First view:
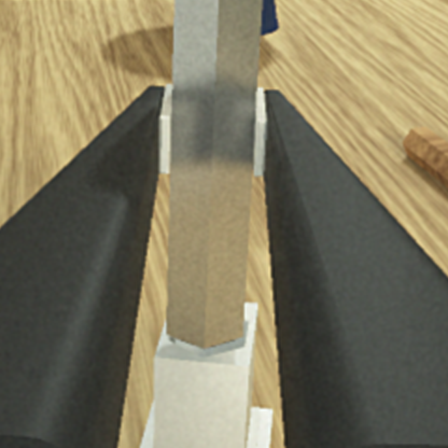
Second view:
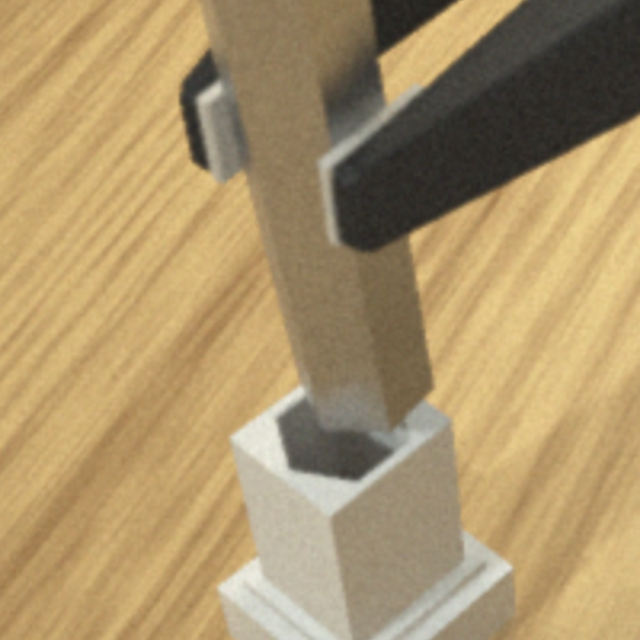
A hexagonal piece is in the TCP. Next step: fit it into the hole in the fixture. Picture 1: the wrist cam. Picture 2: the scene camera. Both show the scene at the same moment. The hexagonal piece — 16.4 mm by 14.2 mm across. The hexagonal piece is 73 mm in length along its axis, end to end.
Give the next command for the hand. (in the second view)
Tilt the hexagonal piece's top 2.7° right and 2.2° to the far side, pivoting on its bottom. Roll it 6.6° clockwise, as seen from its top. Move the hexagonal piece 4 mm left and 2 mm to the near side. Then guide it straight in.
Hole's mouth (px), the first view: [208, 329]
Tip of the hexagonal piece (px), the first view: [204, 327]
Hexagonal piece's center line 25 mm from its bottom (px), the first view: [209, 206]
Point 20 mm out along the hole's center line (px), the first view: [212, 239]
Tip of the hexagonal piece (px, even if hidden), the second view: [367, 388]
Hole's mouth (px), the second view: [341, 428]
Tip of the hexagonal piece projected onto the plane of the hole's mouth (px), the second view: [370, 409]
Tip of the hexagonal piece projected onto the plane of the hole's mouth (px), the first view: [204, 343]
